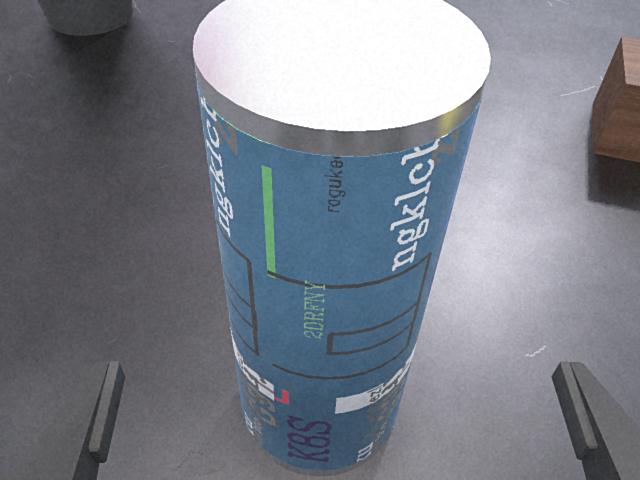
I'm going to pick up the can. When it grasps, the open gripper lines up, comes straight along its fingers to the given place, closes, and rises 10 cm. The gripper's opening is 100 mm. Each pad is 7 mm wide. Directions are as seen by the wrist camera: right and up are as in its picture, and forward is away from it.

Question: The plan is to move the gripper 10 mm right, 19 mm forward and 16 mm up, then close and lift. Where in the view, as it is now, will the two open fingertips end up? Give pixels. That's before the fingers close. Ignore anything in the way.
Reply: [183, 291] and [563, 292]

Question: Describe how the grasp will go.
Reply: It's held firmly, and lifts cleanly.

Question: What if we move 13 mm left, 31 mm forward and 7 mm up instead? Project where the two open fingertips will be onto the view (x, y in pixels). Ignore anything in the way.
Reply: [111, 318] and [465, 319]
